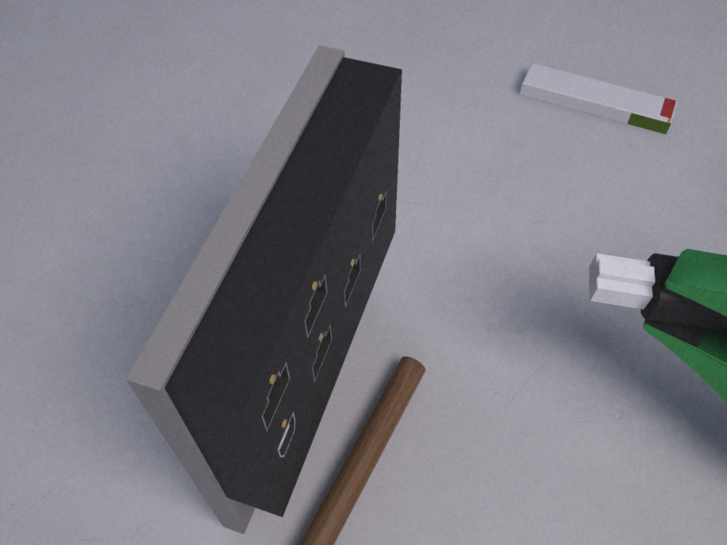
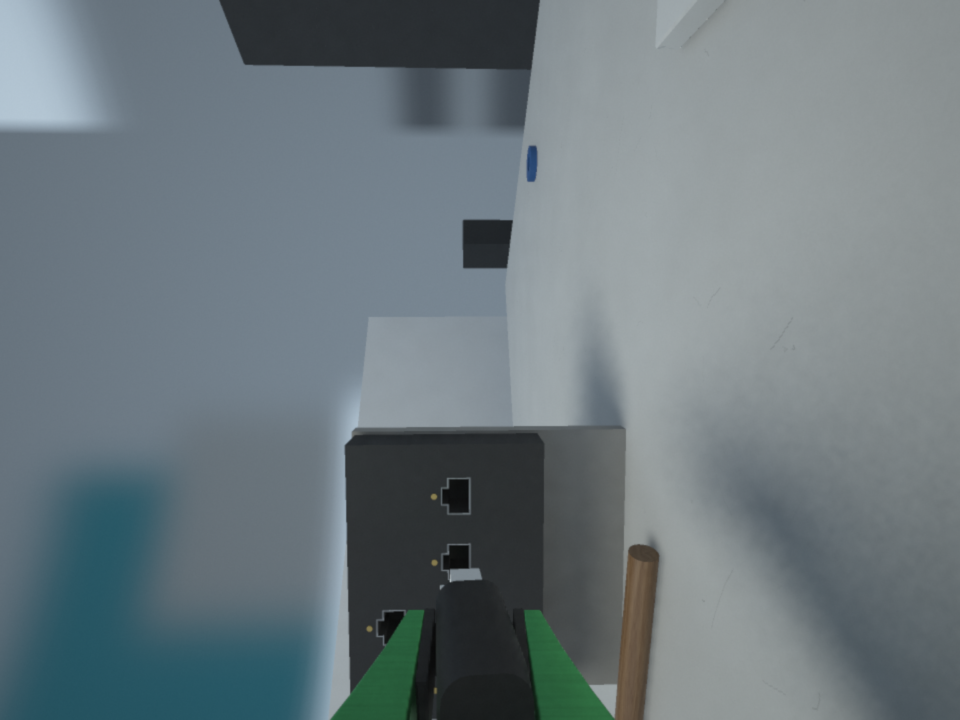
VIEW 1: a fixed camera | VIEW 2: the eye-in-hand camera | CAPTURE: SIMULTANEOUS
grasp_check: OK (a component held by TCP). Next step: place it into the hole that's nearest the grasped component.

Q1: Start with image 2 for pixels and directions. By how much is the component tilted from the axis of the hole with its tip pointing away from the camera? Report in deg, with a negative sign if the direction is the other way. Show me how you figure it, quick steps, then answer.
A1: If it were straight, the component would be seen about 30° from end-on
It's seen about 20° from end-on
Its tail end leans 30 - 20 = 10° nearer to the camera, so its tip points further from the camera
Answer: 10
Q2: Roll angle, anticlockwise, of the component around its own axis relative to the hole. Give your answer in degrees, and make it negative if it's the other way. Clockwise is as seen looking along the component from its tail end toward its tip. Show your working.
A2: Across its tip, its midline runs from (445, 596) to (484, 594)
Matched to the hole, that would run from (445, 596) to (484, 594)
So it's rolled about 0°
Answer: 0
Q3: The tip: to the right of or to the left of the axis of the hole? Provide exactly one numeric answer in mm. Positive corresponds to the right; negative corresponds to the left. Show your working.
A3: Tip at (464, 595), hole at (458, 496)
Gap along the axis ≈ 62.2 mm
Pushed straight in, it lands at (463, 498)
Its miss has a component of 5.0 px to the right
Scale that way ≈ 2.86 px/mm
Offset = 5.0 / 2.86 = 1.7 mm
Answer: 1.7
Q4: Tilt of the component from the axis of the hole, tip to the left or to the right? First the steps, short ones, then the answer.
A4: Tip at (464, 595)
30 mm back along its center line: (475, 664)
If it were straight, that would be at (465, 694)
The difference has a component of 10.0 px to the right
At about 6.08 px/mm, that's 10.0 / 6.08 = 1.6 mm
Its tail end leans asin(1.6 / 30) = 3° that way, so its tip points to the left
Answer: Left
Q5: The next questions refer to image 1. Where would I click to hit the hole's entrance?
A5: (379, 216)
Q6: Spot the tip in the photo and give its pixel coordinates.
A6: (592, 276)
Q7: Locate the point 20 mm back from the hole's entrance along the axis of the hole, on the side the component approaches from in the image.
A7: (445, 233)
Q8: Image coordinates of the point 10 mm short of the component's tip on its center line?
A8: (629, 282)
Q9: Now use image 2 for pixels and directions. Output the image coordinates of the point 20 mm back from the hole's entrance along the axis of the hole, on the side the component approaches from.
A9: (458, 518)
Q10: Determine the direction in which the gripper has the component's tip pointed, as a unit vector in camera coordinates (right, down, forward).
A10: [-0.09, 0.09, 0.99]
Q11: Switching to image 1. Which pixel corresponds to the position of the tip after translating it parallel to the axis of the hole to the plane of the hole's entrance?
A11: (378, 221)
